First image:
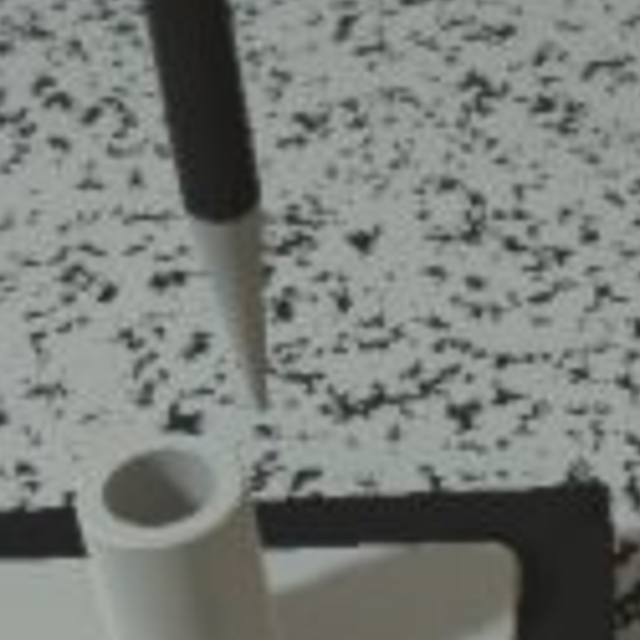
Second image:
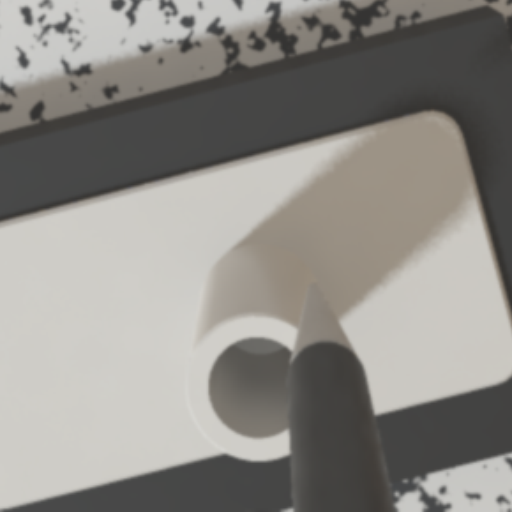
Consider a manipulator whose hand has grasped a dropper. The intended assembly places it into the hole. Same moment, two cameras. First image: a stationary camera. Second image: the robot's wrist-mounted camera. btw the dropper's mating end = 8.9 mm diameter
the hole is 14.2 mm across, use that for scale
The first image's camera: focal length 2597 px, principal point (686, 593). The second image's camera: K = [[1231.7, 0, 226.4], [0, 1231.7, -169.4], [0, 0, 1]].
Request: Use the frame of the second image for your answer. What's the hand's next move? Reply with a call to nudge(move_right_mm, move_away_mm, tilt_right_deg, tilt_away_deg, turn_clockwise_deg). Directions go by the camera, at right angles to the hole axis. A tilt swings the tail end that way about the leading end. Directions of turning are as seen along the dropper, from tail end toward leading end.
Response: nudge(-8.2, 14.3, -1, 0, 0)
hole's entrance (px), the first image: (160, 487)
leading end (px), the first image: (260, 407)
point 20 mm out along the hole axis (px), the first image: (129, 359)
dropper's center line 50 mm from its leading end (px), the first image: (197, 63)
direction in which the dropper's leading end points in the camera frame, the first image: [0.02, 0.71, 0.70]
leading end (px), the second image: (313, 289)
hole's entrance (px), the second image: (257, 387)
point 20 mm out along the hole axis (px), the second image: (255, 453)
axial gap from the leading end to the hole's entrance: 1.9 mm
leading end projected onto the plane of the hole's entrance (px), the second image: (313, 284)
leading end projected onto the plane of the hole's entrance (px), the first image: (263, 418)
